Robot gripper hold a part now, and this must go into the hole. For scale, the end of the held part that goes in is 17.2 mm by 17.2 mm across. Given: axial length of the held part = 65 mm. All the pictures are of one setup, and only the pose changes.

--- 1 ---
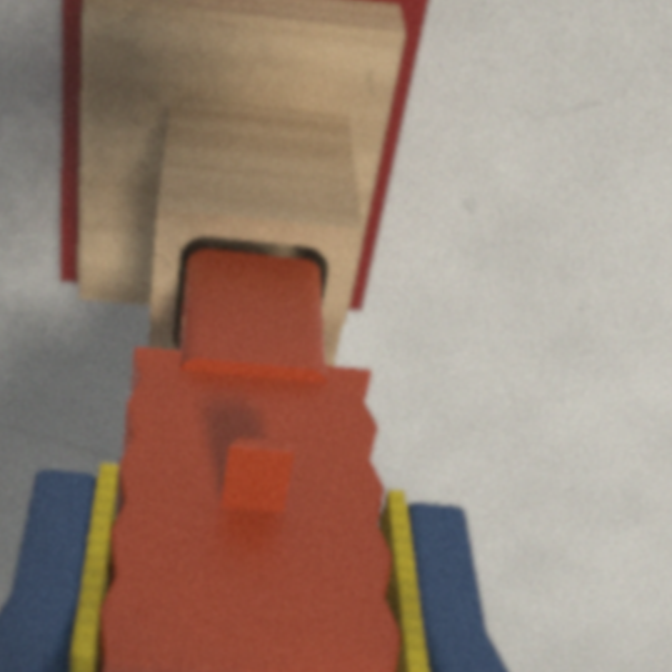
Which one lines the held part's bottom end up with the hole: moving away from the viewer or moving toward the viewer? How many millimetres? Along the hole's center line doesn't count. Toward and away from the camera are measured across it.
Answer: 0.0 mm
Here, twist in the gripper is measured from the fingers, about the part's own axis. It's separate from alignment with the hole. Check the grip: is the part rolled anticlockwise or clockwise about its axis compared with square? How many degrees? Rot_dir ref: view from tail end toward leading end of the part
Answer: 0°
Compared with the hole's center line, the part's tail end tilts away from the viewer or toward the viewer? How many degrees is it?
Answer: 0°
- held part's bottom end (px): (248, 306)

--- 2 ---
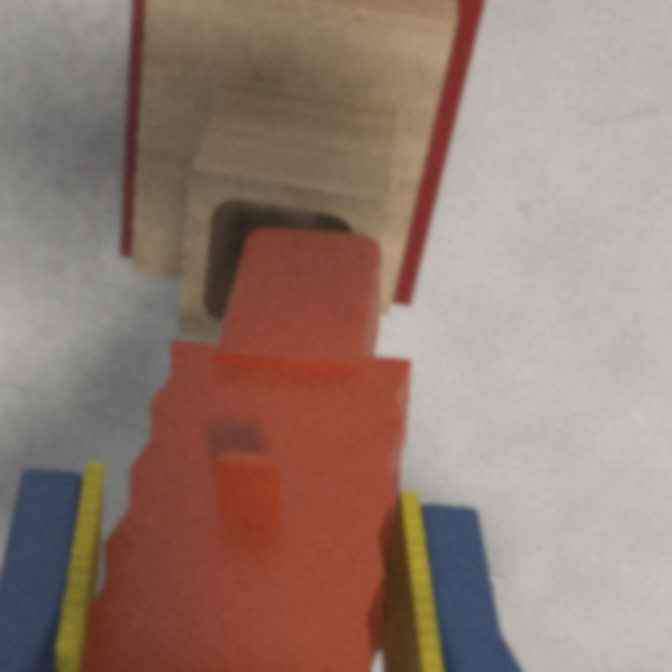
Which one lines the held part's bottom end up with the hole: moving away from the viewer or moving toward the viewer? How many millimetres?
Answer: 4.0 mm away
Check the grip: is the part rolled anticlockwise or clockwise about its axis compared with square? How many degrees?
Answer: 10° anticlockwise
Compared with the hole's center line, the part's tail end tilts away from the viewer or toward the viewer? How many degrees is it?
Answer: 9° away
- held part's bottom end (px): (315, 282)

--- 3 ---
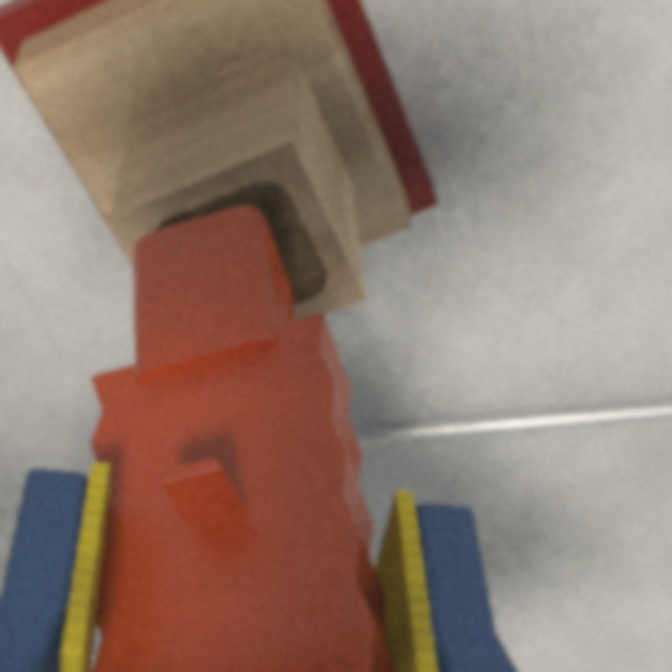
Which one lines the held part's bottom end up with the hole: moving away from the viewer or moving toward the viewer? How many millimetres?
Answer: 3.0 mm away
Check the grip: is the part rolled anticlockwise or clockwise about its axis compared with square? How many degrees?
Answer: 23° anticlockwise
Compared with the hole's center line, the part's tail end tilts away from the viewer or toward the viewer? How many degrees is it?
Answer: 9° away
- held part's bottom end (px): (213, 267)

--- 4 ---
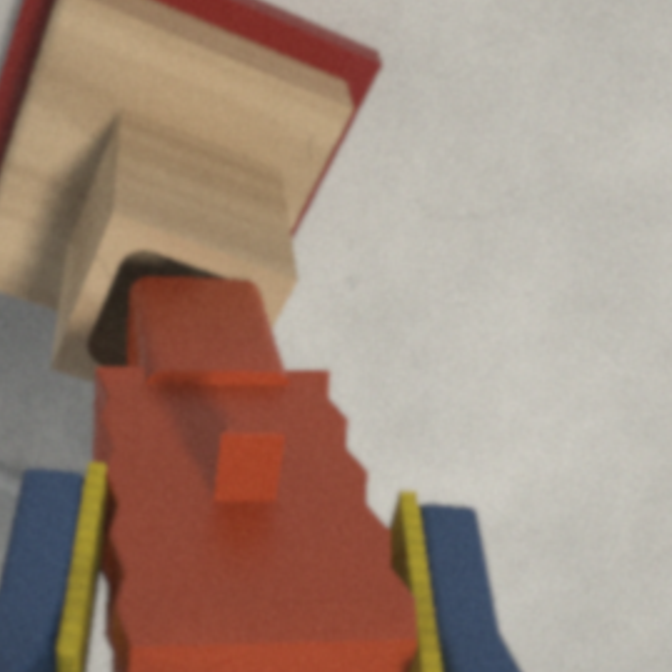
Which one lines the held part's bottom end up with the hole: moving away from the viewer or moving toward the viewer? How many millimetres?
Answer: 0.0 mm
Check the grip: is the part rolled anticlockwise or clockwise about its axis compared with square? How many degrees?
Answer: 0°
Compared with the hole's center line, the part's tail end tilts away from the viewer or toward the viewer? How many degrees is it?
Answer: 4° toward
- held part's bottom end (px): (191, 332)

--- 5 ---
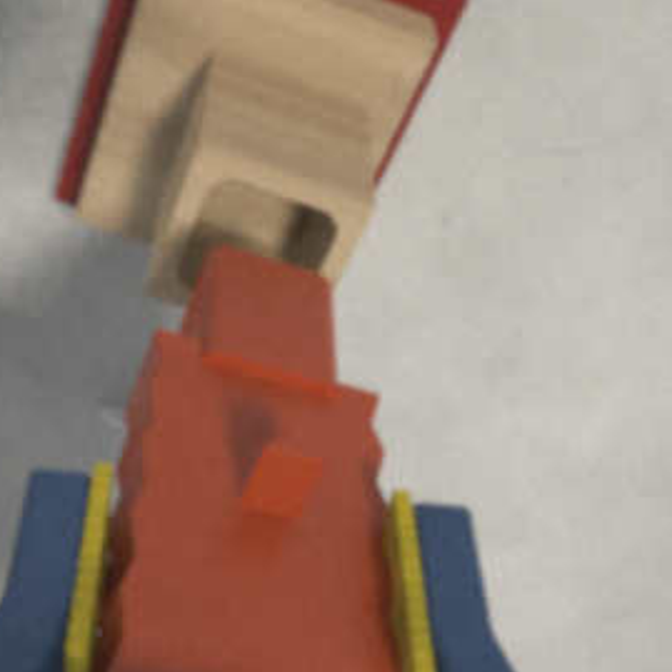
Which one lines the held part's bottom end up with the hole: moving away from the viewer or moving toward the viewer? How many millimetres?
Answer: 0.9 mm away
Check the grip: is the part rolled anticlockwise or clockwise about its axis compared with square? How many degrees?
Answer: 13° clockwise
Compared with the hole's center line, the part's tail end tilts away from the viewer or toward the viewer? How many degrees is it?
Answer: 0°
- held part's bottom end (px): (253, 309)

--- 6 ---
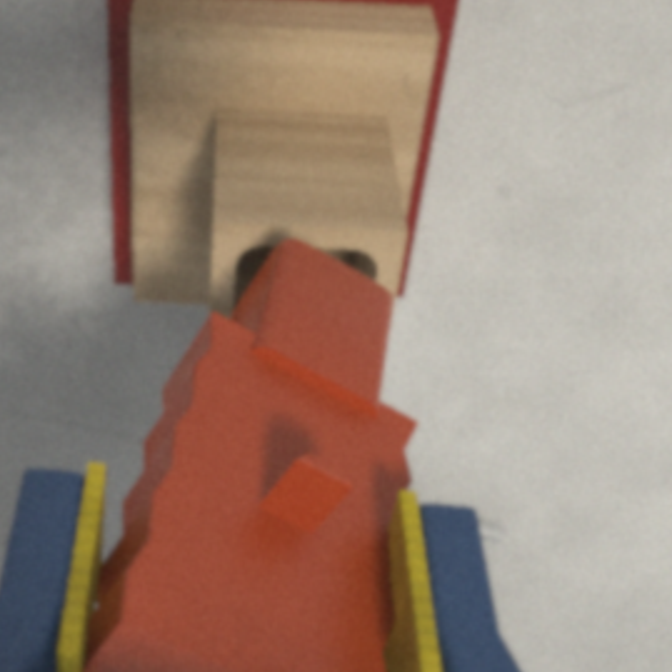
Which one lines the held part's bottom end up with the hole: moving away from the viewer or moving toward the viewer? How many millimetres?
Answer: 5.9 mm away
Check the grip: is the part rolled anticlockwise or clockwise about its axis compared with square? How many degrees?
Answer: 21° clockwise
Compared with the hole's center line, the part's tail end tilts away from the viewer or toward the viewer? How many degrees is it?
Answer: 2° toward
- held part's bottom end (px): (311, 307)

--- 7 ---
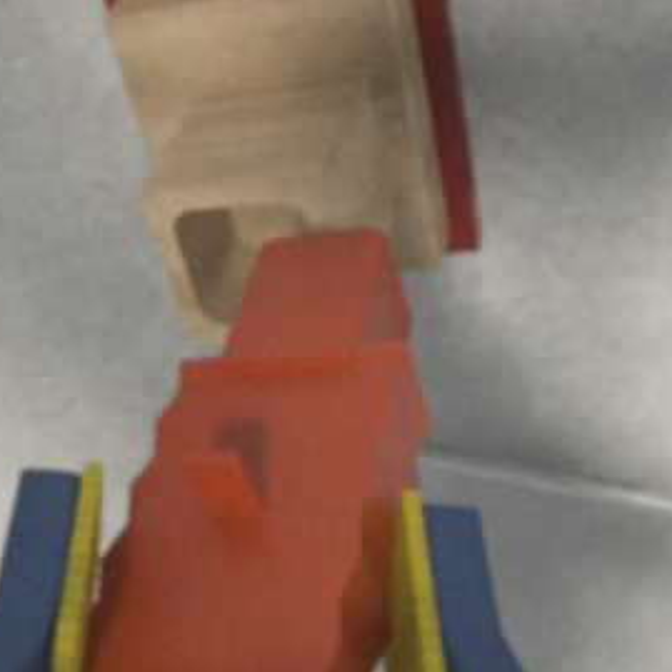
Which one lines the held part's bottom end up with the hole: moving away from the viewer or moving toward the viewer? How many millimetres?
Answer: 9.8 mm away
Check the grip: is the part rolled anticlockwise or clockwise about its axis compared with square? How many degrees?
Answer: 25° anticlockwise
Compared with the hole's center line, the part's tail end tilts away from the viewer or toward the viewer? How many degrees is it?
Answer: 4° away
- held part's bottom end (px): (337, 283)

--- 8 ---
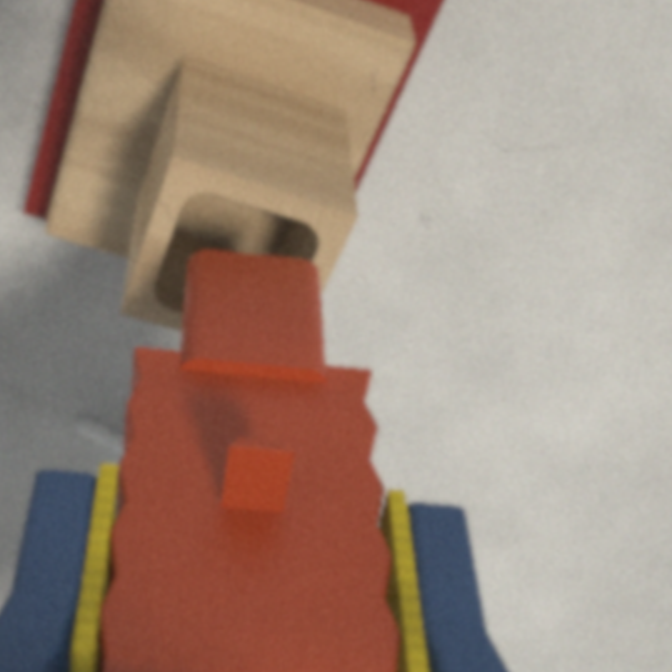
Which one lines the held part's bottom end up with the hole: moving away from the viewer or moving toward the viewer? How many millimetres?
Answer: 0.5 mm toward
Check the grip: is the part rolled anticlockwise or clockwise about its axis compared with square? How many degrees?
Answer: 0°
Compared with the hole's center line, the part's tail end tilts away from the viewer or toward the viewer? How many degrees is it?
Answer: 0°
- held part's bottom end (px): (248, 306)
